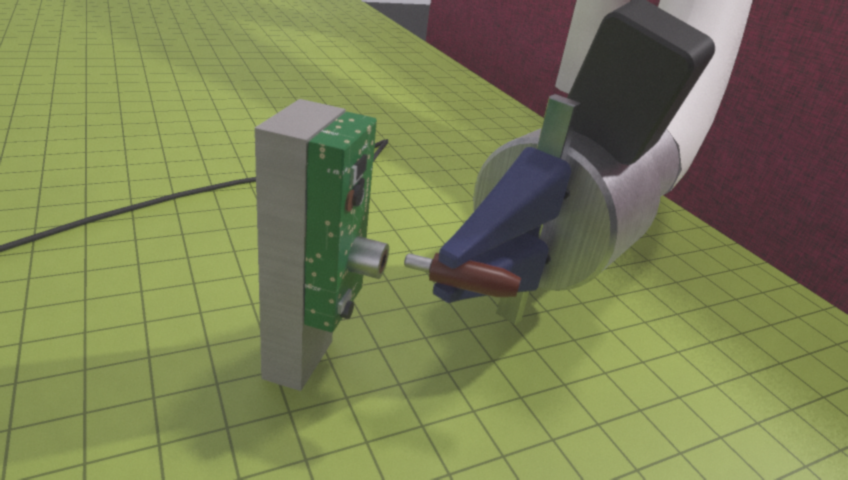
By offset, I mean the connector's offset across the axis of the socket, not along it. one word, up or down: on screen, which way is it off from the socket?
up
